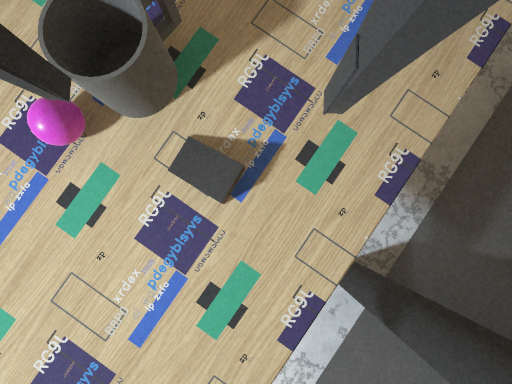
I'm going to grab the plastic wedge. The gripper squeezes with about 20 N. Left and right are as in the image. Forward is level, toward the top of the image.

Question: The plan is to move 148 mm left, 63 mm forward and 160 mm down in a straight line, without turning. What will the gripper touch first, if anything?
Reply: The mug
